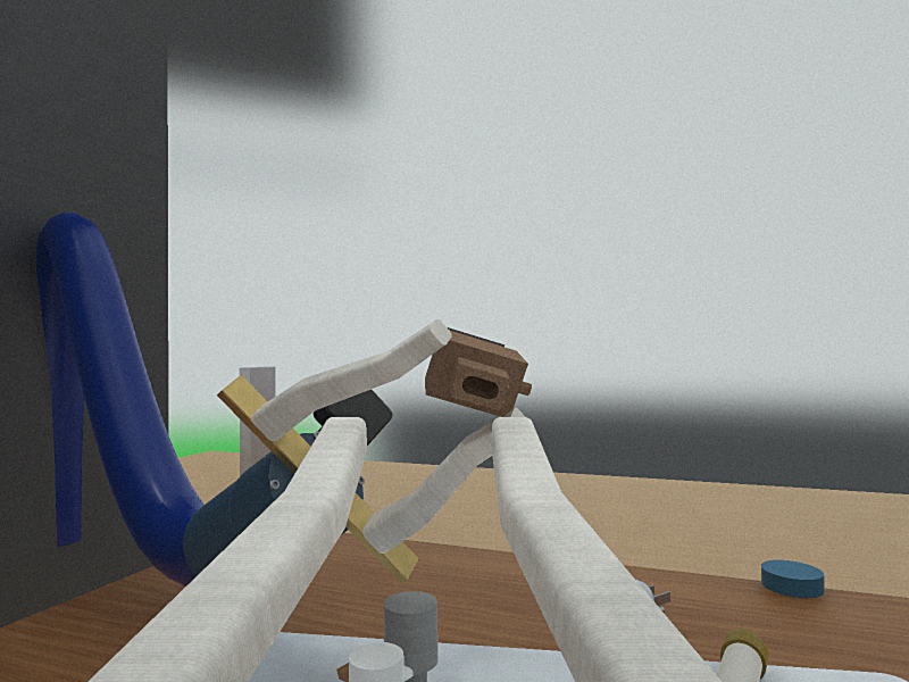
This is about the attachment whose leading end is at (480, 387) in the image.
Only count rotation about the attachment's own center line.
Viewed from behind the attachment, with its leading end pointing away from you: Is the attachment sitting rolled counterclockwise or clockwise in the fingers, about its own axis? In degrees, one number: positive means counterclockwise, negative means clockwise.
-31
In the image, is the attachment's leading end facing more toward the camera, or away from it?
toward
